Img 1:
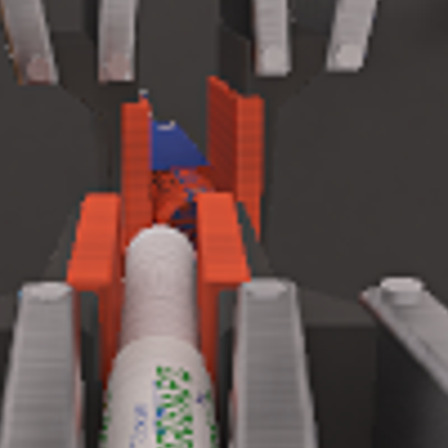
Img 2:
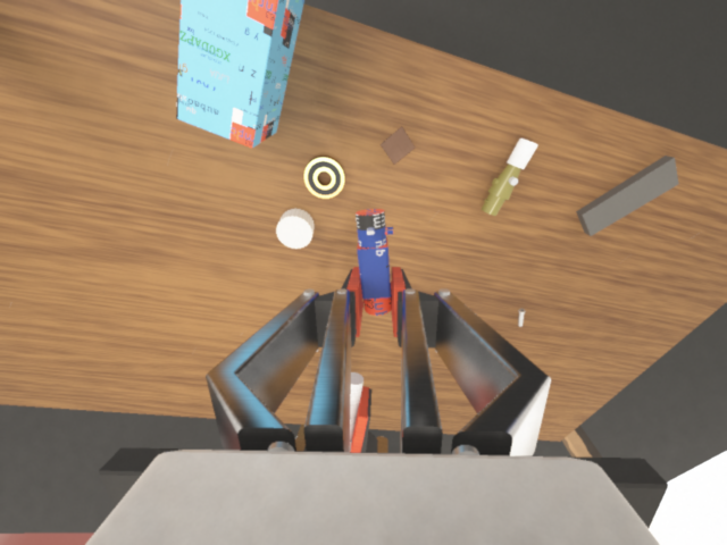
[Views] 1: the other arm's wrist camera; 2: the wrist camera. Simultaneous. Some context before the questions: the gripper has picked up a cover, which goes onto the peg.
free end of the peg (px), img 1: (160, 258)
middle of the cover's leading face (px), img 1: (193, 227)
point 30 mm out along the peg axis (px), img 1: (160, 205)
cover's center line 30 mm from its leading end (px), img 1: (158, 175)
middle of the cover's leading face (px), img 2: (378, 308)
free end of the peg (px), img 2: (354, 378)
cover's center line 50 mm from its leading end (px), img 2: (371, 224)
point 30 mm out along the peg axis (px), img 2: (362, 335)
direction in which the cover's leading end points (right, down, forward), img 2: [0.09, 0.90, 0.42]
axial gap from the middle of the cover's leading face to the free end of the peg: 44 mm
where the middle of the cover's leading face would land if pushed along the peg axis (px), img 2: (366, 370)
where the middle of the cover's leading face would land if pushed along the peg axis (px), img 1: (200, 310)
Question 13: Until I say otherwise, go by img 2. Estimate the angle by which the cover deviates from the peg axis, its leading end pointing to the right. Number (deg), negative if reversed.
14
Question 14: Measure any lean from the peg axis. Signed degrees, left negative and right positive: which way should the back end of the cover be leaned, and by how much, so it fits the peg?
+14°
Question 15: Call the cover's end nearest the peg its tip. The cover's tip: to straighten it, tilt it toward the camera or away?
Toward, by 7°.
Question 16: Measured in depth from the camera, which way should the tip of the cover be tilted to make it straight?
Toward the camera
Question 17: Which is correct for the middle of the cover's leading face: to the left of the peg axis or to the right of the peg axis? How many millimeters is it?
right, 6 mm
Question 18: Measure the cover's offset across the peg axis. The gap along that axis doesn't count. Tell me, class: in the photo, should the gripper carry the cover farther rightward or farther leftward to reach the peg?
It should carry it farther leftward.
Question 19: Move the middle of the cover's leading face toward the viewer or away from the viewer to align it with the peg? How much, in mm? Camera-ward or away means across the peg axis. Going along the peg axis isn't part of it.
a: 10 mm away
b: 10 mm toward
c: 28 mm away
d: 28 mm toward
b
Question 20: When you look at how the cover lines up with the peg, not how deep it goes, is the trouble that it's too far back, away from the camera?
Yes
